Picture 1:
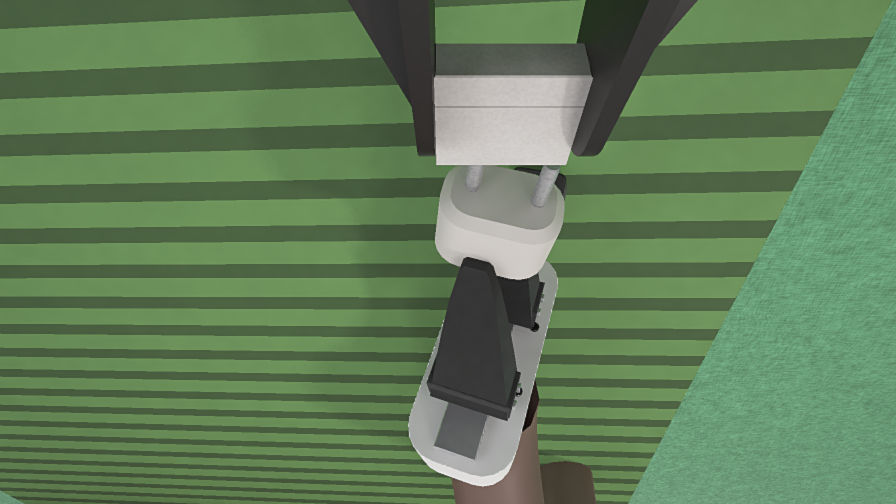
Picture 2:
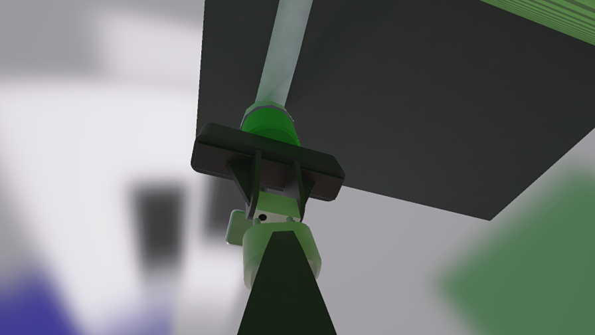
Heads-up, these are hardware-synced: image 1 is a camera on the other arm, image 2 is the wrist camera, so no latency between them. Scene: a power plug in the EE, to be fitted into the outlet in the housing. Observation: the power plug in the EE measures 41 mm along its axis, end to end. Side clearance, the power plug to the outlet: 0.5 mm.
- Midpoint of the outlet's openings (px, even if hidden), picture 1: [500, 148]
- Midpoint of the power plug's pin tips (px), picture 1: [515, 156]
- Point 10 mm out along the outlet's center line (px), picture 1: [496, 177]
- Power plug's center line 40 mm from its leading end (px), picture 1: [490, 241]
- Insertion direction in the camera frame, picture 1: [0.00, -0.51, -0.86]
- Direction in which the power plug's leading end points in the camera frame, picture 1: [0.09, -0.52, -0.85]
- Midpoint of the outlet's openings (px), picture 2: [277, 220]
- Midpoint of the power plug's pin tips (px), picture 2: [273, 219]
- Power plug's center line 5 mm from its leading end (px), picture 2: [274, 225]
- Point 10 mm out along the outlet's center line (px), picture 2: [278, 230]
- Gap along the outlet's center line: 0.012 m
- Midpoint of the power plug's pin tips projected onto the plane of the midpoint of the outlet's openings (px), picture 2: [272, 208]
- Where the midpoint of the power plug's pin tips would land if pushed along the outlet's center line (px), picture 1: [521, 123]

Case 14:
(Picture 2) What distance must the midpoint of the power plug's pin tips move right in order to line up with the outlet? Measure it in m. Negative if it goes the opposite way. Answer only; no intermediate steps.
0.002

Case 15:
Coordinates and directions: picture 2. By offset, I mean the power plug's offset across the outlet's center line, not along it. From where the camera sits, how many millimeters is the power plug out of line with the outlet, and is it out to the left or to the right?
2 mm, to the left

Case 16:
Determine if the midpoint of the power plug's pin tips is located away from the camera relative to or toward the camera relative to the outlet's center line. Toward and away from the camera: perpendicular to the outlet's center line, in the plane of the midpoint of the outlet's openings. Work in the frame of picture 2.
Toward

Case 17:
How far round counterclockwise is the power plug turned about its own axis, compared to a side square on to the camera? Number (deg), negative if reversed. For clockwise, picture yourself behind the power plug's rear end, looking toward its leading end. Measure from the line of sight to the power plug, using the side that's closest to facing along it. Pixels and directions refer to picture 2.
-12

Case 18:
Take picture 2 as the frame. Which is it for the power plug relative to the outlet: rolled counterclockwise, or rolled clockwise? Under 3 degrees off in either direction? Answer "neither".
Counterclockwise

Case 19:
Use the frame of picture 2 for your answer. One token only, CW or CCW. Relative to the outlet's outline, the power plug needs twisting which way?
CW

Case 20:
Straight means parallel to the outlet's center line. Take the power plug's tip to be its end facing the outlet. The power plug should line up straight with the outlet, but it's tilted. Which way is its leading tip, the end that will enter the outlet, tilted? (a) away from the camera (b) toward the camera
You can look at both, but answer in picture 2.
b

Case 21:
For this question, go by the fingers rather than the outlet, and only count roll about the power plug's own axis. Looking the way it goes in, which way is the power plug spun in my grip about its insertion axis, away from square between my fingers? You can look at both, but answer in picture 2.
Clockwise

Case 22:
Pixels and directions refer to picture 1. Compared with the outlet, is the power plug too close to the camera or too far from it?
Too far

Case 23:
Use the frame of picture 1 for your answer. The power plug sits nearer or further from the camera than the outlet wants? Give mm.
Further, 9 mm.

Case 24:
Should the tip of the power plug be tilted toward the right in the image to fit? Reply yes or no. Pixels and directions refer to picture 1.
no
